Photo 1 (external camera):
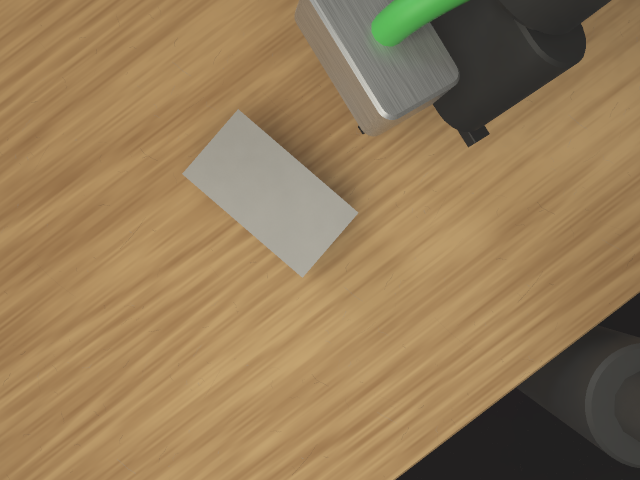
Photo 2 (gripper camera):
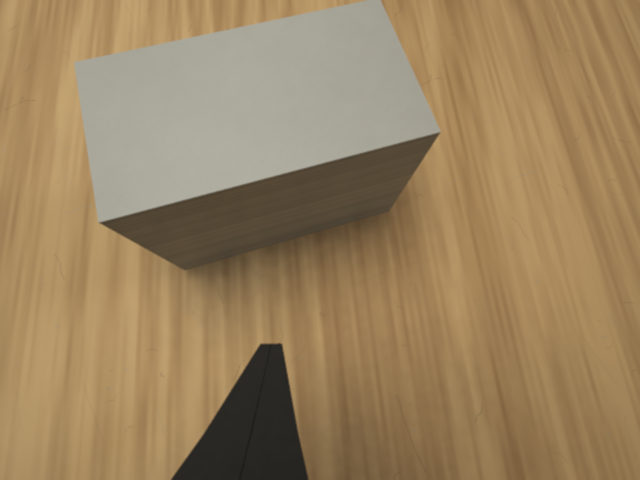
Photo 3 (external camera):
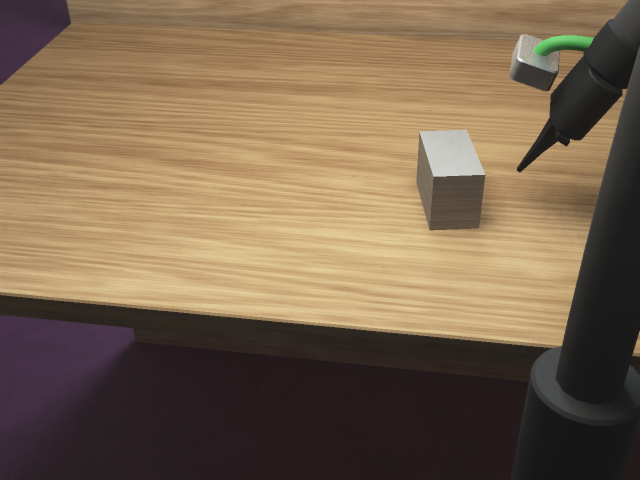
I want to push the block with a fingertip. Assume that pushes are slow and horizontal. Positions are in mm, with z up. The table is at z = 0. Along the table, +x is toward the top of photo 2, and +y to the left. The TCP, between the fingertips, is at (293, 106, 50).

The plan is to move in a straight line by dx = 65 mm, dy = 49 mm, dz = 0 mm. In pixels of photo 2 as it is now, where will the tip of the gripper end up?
(131, 145)

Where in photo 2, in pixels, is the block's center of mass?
(267, 153)

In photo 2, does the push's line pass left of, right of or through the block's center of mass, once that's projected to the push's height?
Left of it

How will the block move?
It slides, and turns clockwise by about 30° (seen from above).

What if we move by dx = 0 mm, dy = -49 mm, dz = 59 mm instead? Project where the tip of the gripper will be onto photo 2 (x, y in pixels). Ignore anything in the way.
(606, 361)

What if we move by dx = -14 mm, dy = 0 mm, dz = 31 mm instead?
(253, 430)
